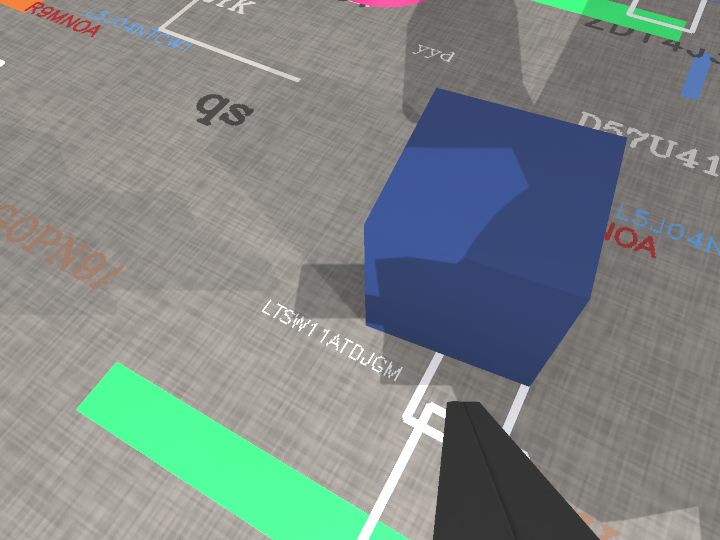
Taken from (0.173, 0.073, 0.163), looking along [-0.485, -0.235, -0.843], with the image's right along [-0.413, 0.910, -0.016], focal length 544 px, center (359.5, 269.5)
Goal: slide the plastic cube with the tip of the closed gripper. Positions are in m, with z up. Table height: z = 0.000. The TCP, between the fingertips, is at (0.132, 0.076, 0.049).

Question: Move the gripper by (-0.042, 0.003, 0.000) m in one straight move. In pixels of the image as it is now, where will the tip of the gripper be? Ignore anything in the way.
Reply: (527, 265)

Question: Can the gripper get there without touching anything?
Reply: No.
